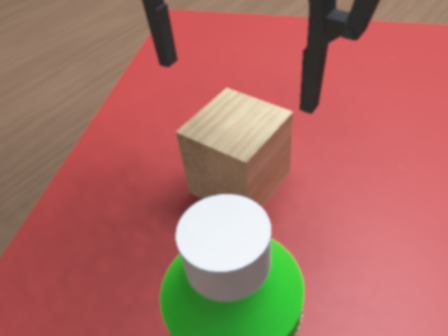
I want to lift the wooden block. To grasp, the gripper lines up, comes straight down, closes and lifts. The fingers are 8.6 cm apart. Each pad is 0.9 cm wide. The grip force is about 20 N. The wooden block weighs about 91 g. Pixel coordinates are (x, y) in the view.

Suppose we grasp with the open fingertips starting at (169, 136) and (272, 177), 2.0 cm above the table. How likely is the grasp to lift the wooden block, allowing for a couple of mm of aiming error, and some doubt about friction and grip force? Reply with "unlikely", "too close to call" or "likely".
too close to call
